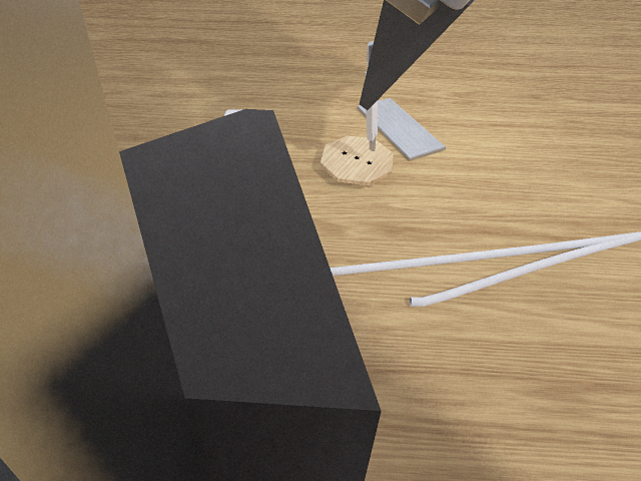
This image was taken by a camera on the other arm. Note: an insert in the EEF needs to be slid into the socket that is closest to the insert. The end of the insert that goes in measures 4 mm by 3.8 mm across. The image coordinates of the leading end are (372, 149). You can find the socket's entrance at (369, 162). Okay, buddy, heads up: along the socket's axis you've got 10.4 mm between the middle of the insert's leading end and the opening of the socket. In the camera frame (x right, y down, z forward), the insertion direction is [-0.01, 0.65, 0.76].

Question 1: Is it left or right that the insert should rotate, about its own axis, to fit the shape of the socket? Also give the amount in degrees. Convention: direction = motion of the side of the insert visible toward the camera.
Can't tell exactly from this view: somewhere between 12° left and 47° right. I'd look again from closer, or from another side.

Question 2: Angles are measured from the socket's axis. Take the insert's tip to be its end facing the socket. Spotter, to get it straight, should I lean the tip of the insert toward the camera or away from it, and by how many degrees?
Toward the camera, 7°

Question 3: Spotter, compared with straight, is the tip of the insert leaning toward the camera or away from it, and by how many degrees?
Away from the camera, 7°

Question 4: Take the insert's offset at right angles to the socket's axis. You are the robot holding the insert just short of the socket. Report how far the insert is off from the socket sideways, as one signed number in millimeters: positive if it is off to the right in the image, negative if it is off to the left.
+1 mm

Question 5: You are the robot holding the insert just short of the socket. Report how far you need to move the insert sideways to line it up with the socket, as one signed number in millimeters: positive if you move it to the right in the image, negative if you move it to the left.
-1 mm

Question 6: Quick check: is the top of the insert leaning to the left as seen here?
Yes.

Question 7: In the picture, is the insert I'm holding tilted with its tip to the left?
No
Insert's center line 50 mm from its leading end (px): (371, 75)
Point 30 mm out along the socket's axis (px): (375, 121)
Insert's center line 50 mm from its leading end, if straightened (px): (384, 69)
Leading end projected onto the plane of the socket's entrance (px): (370, 163)
